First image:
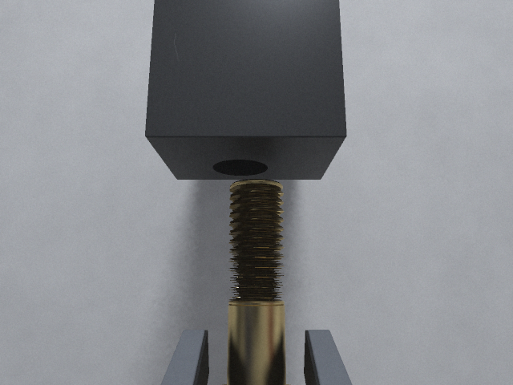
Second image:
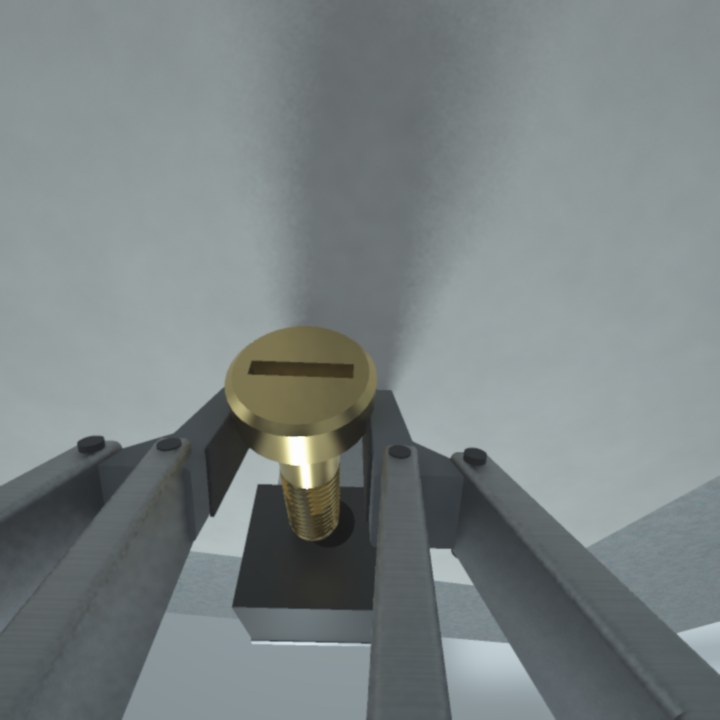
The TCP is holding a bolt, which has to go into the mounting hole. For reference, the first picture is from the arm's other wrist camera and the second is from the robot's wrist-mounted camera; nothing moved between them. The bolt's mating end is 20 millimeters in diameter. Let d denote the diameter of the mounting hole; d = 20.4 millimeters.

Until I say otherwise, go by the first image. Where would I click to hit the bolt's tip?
(256, 185)
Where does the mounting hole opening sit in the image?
(240, 168)
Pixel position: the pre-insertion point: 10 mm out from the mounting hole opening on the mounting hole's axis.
(240, 194)
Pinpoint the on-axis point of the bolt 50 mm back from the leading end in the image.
(256, 329)
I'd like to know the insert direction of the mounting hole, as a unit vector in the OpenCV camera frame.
[0.00, -0.97, 0.23]
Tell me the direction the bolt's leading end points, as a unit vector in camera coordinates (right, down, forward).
[0.00, -0.97, 0.23]
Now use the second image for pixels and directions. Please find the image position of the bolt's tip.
(314, 516)
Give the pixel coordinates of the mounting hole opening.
(329, 521)
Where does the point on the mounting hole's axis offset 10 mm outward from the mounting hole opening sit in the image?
(329, 510)
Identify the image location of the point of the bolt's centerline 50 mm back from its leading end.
(308, 444)
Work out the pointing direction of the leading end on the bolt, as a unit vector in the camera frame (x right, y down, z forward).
[-0.04, 0.72, 0.70]
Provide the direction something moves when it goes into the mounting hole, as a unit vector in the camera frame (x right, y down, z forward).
[-0.04, 0.72, 0.70]
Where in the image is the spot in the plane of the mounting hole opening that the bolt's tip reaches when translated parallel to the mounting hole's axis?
(315, 524)
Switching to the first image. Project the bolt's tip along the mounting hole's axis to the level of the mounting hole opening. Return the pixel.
(256, 167)
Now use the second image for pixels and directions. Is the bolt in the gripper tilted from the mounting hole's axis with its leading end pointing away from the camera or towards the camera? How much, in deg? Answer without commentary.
0°
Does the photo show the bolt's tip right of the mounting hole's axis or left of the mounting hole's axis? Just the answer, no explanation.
Left
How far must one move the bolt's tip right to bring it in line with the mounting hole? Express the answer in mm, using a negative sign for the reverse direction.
6.1
